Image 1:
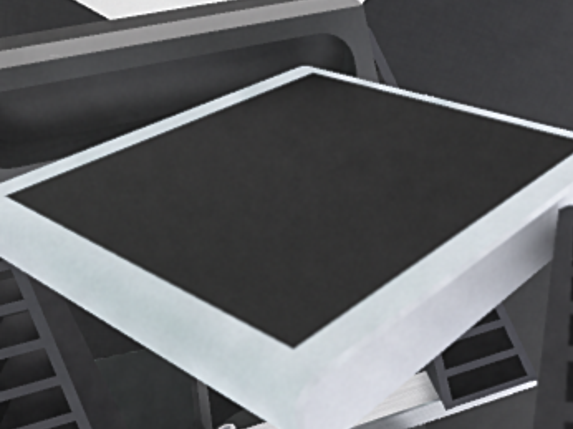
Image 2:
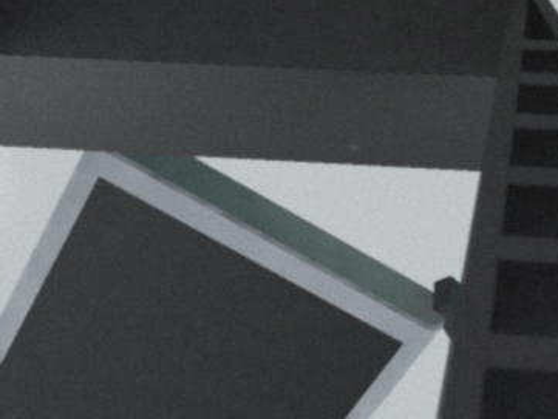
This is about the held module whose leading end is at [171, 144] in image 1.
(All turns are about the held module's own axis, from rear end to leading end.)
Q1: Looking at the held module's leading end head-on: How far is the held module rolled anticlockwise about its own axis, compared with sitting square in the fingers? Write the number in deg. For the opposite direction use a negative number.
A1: -6

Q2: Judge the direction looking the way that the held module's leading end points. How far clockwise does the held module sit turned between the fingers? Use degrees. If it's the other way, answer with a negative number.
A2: -6
